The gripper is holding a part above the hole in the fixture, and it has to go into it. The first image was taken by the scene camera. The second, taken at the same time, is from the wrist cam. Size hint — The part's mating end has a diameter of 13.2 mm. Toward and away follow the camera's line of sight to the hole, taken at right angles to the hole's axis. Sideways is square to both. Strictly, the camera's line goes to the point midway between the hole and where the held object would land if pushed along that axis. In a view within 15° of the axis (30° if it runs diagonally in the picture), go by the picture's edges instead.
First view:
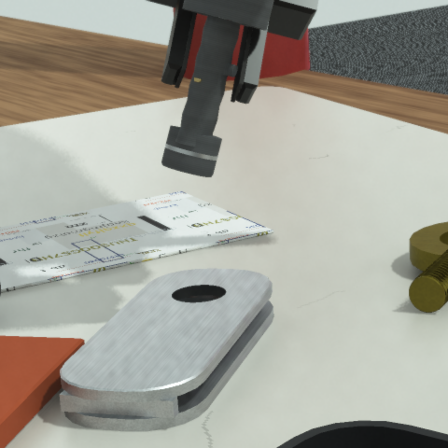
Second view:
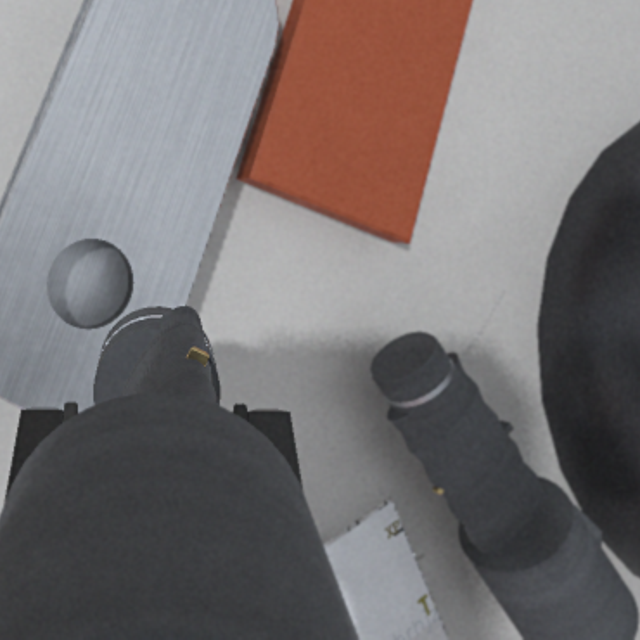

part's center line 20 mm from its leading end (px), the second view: (156, 435)
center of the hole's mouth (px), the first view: (198, 293)

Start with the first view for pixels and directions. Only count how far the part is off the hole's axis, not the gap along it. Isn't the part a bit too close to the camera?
No

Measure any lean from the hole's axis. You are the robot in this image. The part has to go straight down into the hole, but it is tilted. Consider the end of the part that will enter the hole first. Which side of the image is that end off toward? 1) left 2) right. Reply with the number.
1
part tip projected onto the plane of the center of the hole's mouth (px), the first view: (195, 286)
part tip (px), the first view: (186, 170)
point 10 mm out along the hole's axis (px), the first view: (195, 255)
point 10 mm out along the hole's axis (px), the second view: (108, 290)

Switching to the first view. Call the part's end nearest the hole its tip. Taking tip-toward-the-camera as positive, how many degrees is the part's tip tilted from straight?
8 degrees

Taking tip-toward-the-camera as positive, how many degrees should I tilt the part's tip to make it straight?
-8 degrees
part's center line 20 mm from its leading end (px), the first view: (206, 91)
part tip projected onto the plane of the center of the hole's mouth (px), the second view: (93, 323)
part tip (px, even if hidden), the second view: (156, 361)
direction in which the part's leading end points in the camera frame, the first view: [-0.24, 0.95, 0.19]
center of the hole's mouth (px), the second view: (91, 283)

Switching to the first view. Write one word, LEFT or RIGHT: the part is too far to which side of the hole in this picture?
LEFT

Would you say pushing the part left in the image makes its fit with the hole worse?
Yes
